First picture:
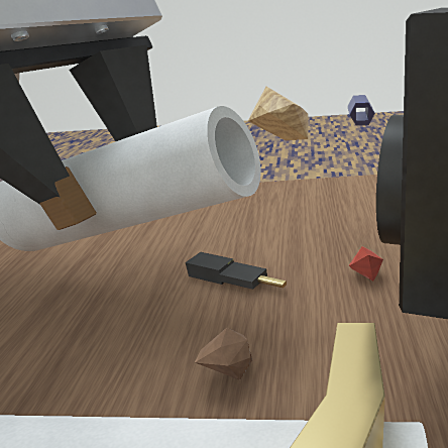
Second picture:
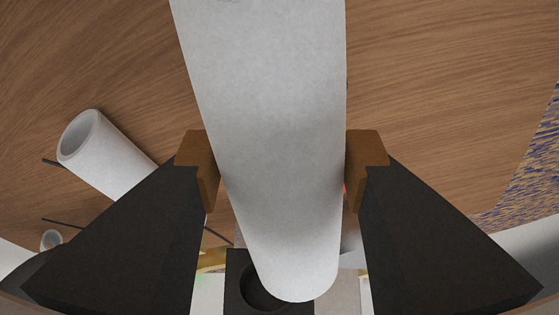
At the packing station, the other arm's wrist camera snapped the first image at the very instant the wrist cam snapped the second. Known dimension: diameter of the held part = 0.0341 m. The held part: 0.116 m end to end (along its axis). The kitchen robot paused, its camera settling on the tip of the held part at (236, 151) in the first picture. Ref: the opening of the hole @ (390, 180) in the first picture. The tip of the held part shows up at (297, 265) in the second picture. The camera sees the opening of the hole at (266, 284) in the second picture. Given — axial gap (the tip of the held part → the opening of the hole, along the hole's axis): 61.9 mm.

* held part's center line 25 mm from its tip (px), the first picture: (182, 167)
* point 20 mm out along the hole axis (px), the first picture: (327, 176)
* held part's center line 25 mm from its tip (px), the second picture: (293, 233)
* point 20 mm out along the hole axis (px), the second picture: (264, 279)
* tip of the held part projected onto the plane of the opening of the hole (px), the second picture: (296, 285)
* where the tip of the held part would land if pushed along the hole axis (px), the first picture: (400, 160)
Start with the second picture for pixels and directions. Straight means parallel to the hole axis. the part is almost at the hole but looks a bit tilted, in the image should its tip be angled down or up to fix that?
its tip should be angled up.
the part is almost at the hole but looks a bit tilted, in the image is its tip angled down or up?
its tip is angled down.
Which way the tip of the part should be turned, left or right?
It should be turned to the left.
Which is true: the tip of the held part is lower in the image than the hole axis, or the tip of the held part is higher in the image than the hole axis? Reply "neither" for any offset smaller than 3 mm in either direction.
neither
